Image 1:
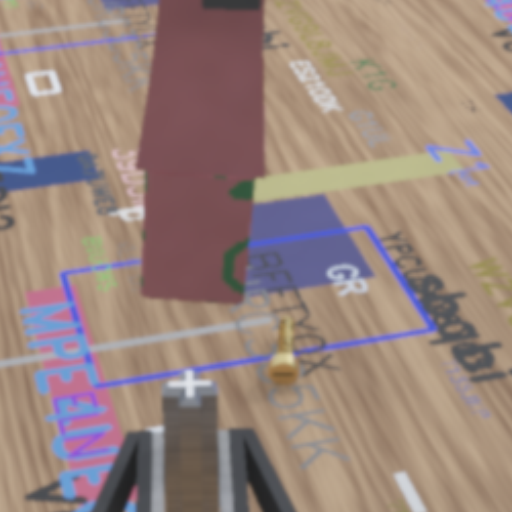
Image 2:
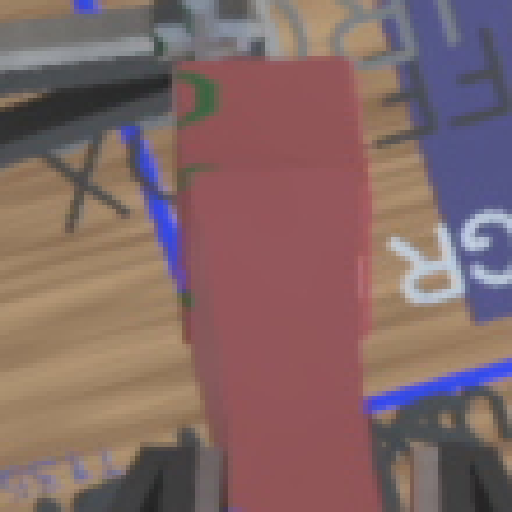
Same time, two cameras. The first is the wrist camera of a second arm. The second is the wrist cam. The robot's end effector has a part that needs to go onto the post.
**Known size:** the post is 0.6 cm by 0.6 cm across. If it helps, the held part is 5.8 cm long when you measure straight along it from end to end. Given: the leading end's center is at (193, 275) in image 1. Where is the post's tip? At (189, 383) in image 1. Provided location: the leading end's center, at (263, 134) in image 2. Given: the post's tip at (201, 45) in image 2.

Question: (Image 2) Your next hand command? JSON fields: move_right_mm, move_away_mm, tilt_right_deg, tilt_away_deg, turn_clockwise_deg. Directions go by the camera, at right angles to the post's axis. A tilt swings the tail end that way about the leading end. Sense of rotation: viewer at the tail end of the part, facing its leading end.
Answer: {"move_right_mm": -3.3, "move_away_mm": -0.7, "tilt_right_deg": 0, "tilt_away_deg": -4, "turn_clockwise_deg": -4}
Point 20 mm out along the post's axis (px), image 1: (185, 218)
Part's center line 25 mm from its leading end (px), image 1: (209, 43)
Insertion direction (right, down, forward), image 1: [0.01, 0.80, 0.60]
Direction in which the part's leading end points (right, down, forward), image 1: [-0.06, 0.80, 0.60]
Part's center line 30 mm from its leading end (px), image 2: (290, 437)
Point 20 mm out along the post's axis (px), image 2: (210, 195)
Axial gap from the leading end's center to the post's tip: 11.4 mm
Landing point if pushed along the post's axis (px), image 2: (255, 51)
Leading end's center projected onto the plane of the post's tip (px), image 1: (195, 365)
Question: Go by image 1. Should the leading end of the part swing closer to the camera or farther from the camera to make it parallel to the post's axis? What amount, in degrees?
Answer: 0°
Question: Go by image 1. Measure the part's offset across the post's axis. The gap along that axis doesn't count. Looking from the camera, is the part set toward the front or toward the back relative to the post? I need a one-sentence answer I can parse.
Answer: It is set toward the back.
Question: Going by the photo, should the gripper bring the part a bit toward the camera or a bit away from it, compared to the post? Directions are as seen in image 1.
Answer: A bit toward the camera, 3.3 mm.
